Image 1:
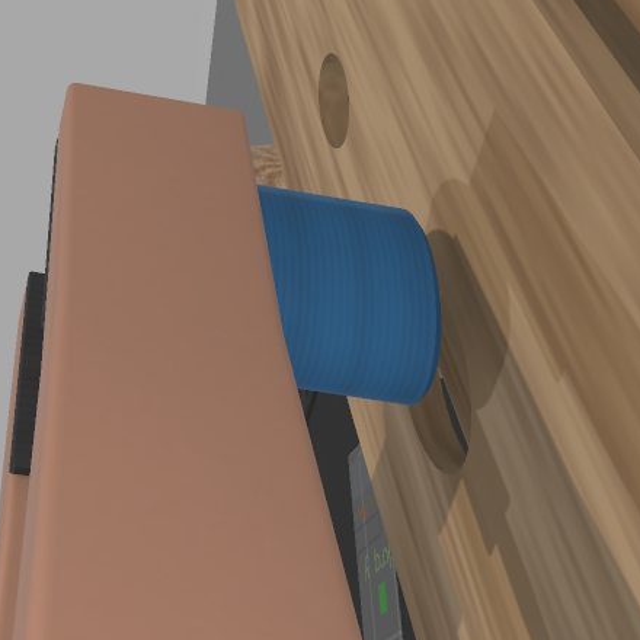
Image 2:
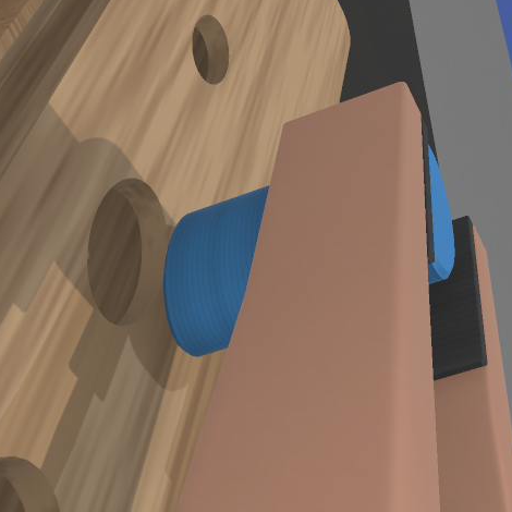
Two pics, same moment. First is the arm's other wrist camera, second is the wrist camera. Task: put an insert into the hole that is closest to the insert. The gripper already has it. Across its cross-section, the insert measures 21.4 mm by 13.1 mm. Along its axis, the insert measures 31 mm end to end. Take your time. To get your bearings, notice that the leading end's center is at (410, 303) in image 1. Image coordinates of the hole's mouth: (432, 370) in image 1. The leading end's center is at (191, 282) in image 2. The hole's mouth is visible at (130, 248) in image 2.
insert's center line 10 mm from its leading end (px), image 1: (299, 286)
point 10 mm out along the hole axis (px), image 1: (324, 363)
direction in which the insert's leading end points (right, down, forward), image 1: [0.98, 0.17, 0.10]
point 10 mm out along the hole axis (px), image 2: (203, 223)
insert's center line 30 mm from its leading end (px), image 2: (427, 204)
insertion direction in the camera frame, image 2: [-0.90, 0.33, 0.28]
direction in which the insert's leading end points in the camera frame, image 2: [-0.92, 0.33, 0.20]
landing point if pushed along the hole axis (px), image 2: (163, 292)
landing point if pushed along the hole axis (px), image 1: (454, 307)

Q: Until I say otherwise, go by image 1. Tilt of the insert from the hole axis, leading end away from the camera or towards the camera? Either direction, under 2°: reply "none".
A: none

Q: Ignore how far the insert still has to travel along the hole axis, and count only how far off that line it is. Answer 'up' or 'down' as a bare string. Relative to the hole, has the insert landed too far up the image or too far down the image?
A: up

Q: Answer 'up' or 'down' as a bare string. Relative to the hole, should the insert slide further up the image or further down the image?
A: down

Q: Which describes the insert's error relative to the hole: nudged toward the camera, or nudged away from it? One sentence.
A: It's nudged toward the camera.

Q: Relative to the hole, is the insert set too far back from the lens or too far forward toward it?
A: Too far forward toward the lens, 4.8 mm.

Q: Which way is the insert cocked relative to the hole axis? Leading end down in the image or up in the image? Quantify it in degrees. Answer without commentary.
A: down, 5°

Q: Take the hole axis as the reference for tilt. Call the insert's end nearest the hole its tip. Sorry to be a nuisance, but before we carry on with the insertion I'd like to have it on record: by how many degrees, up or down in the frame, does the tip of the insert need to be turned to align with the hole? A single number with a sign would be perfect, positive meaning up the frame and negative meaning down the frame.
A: +5°

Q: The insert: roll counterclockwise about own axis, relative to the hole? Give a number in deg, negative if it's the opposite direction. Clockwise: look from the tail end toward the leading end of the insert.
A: 0
